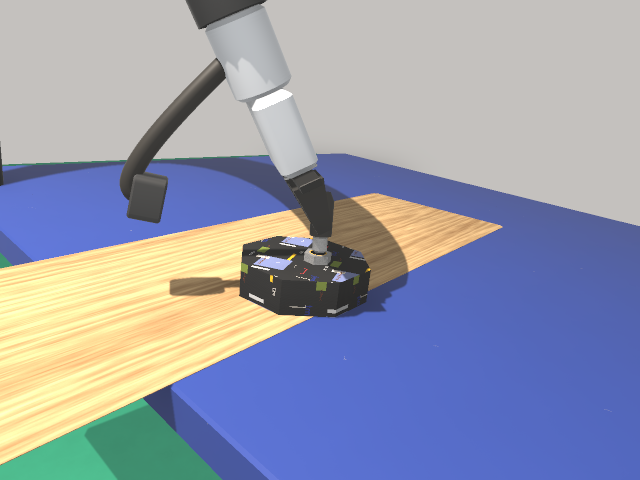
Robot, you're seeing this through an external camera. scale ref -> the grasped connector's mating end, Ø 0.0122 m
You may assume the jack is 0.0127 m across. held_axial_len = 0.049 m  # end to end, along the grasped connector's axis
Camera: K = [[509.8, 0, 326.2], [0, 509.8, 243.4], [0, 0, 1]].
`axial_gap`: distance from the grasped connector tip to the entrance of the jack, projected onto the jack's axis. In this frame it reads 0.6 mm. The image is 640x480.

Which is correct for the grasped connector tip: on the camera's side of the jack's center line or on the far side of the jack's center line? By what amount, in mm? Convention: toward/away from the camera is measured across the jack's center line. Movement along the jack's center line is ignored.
Unclear from this view: probably between 7 mm to the camera's side and 4 mm to the far side. A closer look or another angle would help.

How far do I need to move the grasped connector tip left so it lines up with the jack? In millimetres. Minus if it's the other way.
+1

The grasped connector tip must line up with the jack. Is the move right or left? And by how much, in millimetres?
1 mm left

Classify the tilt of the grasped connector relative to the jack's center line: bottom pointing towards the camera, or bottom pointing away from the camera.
towards
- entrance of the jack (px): (318, 252)
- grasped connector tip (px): (319, 251)
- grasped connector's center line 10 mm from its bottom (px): (320, 240)
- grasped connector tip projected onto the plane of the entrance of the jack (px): (319, 252)
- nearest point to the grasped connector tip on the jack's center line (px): (318, 251)
